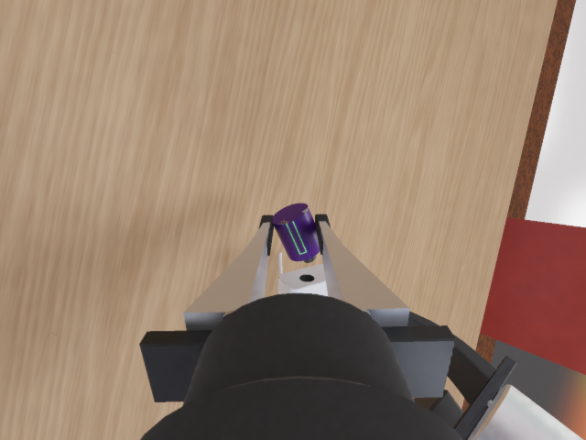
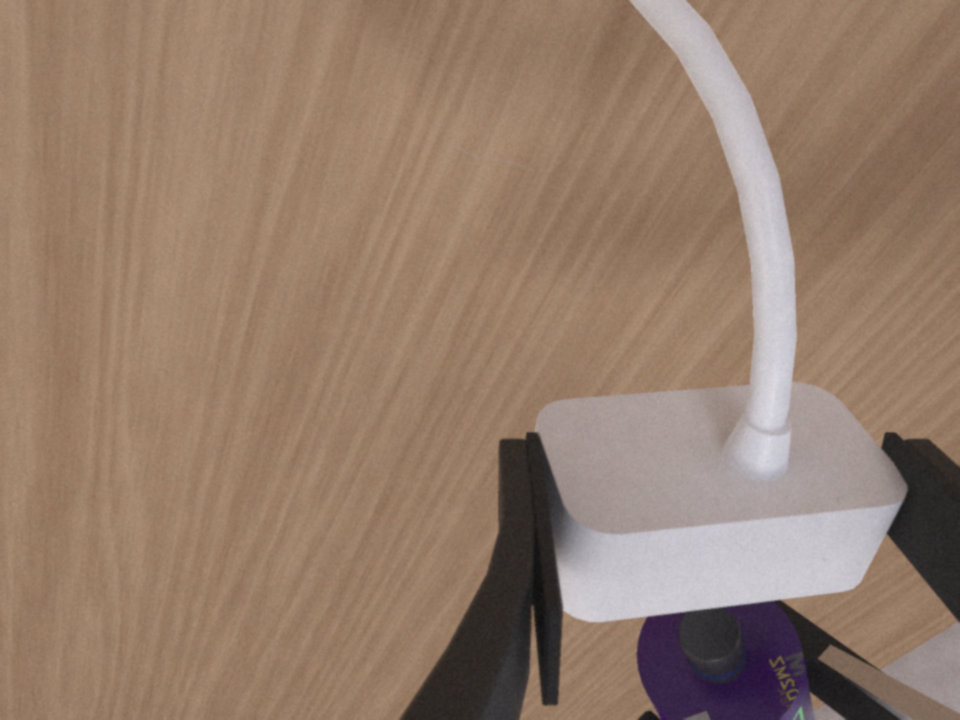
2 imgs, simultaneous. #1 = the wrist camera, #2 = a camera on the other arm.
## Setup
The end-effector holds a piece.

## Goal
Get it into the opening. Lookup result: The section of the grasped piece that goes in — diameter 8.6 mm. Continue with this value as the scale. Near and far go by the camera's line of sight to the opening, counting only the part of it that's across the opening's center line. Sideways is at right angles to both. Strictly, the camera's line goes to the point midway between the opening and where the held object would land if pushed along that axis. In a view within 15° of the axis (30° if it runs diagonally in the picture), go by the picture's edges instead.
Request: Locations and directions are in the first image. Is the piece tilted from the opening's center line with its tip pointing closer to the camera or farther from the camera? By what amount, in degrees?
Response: 10 deg farther
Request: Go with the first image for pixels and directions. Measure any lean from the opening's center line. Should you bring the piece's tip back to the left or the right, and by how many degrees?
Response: The left, 23°
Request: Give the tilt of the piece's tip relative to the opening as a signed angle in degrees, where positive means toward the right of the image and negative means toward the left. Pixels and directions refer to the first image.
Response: +23°
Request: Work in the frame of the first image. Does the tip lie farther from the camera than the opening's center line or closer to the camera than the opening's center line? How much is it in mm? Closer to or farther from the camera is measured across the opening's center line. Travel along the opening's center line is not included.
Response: 2.2 mm closer
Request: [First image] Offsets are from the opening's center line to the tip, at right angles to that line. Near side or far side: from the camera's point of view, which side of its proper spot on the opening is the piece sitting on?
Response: Near side
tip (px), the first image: [309, 258]
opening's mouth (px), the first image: [307, 278]
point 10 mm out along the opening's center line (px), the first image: [307, 264]
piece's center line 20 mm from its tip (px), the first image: [298, 234]
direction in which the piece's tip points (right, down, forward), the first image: [0.37, 0.83, 0.43]
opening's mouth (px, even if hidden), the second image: [724, 546]
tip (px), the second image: [708, 631]
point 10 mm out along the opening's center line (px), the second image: [707, 593]
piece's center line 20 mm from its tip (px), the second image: [727, 684]
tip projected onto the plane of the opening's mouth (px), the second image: [733, 561]
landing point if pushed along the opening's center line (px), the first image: [308, 279]
